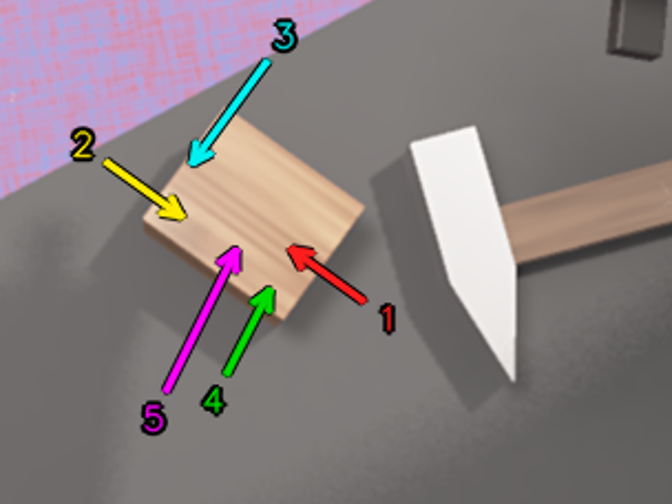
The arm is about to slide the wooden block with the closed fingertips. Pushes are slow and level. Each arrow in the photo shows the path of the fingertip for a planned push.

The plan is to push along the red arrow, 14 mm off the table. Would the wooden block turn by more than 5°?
No.
